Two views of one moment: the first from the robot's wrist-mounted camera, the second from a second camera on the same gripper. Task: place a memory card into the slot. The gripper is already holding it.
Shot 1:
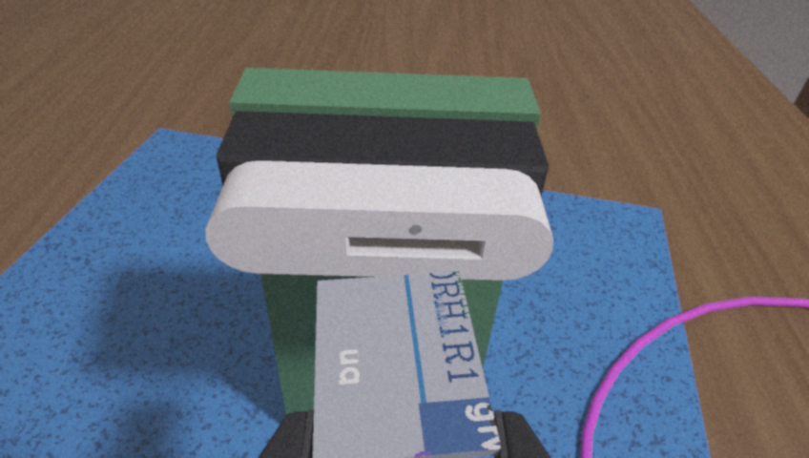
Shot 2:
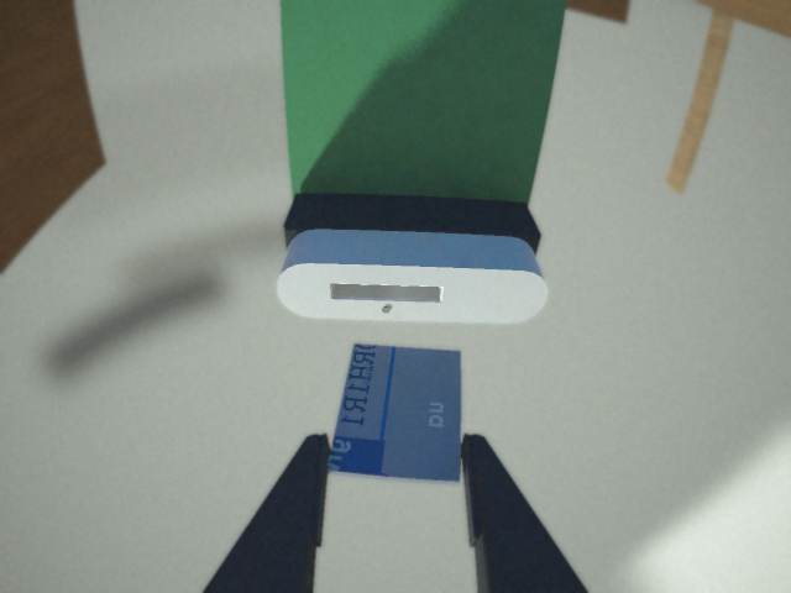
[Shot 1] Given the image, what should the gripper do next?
Tilt the memory card's rear end 6° left, pivoting on its leading end. Turn it 2° clockwise, as seen from its rear end. Shift the memory card 5 mm right and 5 mm away from the camera. Then slide it straight in.
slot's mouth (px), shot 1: (415, 248)
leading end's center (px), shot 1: (389, 279)
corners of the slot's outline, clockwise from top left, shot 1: (348, 238), (483, 242), (480, 257), (348, 253)
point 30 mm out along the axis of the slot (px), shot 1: (418, 380)
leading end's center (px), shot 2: (407, 349)
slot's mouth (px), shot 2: (386, 293)
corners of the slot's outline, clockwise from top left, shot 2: (331, 284), (441, 288), (439, 301), (332, 297)
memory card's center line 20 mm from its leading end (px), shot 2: (399, 424)
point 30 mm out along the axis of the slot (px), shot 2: (384, 395)
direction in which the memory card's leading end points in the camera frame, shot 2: [0.10, -0.65, 0.76]
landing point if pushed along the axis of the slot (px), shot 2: (406, 309)
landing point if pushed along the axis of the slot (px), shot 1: (390, 227)
